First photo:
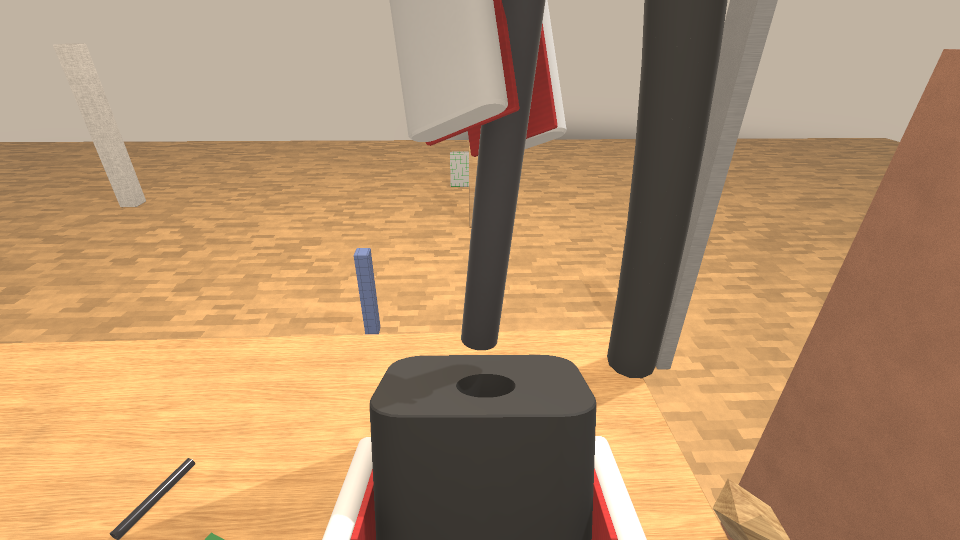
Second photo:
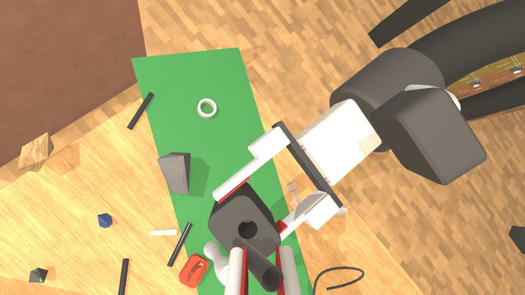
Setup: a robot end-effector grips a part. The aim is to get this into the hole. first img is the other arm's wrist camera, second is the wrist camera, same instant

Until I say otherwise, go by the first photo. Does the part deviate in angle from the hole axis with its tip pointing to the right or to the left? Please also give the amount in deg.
left, 6.1 degrees

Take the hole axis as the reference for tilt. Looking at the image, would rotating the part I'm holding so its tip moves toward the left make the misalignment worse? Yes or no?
Yes

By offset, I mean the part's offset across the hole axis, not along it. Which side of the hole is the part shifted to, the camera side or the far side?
The far side, 9 mm.

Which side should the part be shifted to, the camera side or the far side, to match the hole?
The camera side, 9 mm.

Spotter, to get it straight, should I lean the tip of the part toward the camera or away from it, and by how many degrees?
Toward the camera, 18.2°

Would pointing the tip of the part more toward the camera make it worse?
No
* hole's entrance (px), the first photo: [485, 385]
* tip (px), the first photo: [479, 339]
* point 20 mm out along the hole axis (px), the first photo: [485, 300]
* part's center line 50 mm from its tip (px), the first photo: [503, 133]
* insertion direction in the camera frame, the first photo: [0.01, 0.99, 0.16]
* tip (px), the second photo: [238, 244]
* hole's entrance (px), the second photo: [247, 229]
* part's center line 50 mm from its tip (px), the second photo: [256, 263]
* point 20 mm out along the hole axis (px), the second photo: [248, 242]
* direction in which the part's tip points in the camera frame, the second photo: [-0.26, 0.19, 0.95]
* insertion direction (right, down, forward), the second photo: [-0.08, -0.09, 0.99]
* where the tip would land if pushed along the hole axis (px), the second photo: [238, 239]
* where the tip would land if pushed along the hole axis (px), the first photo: [479, 370]

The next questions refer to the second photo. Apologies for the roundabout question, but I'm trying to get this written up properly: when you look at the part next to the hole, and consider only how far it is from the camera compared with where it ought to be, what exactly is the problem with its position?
It's too far from the camera

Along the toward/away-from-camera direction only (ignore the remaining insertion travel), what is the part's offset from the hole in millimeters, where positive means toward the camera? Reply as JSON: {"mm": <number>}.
{"mm": -7}
